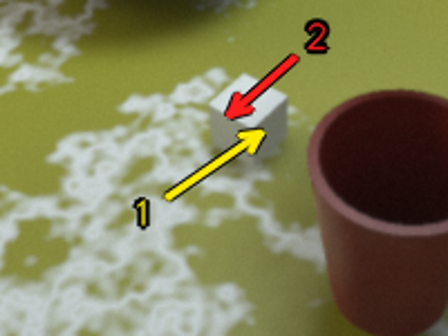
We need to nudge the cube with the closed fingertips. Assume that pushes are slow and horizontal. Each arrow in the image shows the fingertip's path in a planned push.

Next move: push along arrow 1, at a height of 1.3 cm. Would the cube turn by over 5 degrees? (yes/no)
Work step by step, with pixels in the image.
The push goes from (168, 196) to (260, 133).
In the image, it goes mostly right.
The center of mass is at (249, 120).
The push's line passes below the center of mass.
Pushing right, below the center of mass, turns it counterclockwise.
Answer: yes
